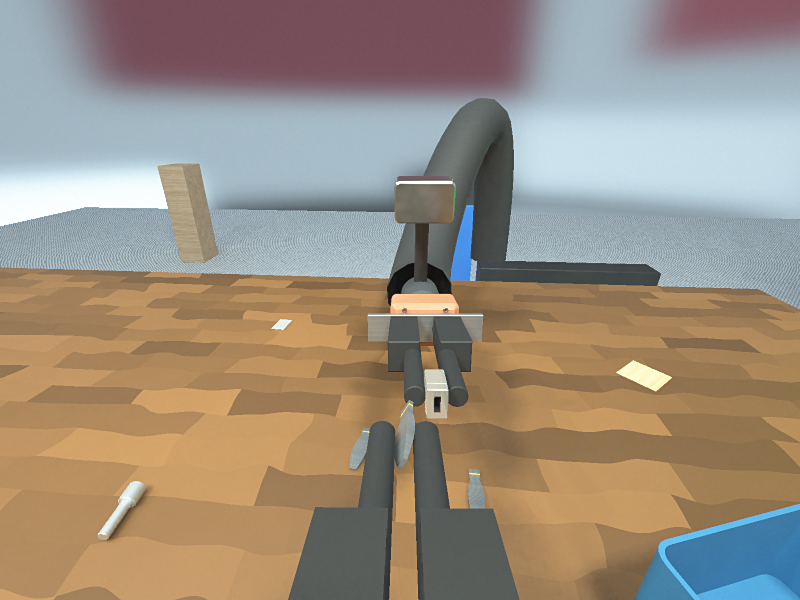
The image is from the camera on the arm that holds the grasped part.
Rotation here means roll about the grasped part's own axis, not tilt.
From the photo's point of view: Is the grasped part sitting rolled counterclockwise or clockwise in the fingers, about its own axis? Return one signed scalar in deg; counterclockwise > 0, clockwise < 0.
-31
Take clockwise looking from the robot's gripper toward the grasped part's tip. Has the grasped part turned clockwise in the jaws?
Yes
